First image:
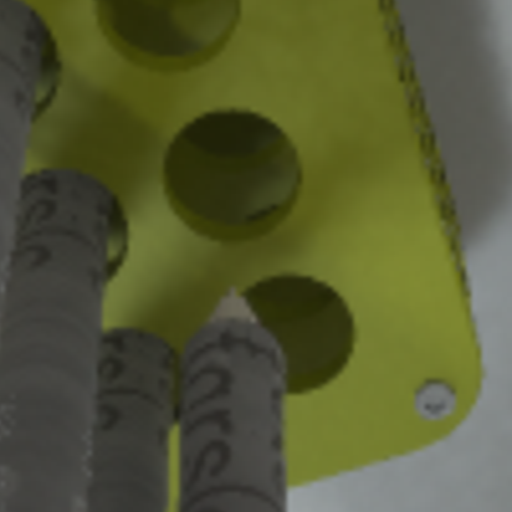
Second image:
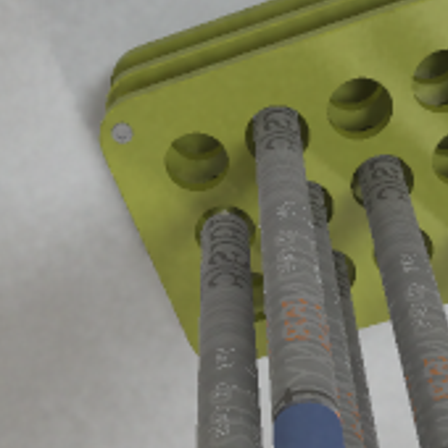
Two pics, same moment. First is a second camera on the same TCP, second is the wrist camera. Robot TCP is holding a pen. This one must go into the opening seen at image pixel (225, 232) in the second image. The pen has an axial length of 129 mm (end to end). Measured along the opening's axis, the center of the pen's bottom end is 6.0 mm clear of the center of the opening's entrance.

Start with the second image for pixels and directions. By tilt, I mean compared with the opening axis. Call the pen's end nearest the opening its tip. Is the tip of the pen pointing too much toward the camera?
No

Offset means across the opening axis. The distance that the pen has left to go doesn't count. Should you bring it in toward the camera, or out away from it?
Out away from it

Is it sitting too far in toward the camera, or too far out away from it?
Too far in toward the camera

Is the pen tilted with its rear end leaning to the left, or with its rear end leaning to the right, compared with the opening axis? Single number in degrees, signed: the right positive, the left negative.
0
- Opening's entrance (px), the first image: (231, 177)
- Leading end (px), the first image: (233, 291)
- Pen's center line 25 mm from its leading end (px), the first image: (232, 461)
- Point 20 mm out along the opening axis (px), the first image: (232, 284)
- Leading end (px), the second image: (224, 212)
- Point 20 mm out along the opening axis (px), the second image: (225, 283)
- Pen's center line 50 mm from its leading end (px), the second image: (227, 334)
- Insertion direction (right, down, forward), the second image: [-0.02, -0.59, 0.81]
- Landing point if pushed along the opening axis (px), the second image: (224, 198)
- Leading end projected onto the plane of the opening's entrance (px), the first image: (232, 259)

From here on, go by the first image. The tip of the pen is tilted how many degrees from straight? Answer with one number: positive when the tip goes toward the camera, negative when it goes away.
+5°

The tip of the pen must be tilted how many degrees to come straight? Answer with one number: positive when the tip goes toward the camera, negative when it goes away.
-5°
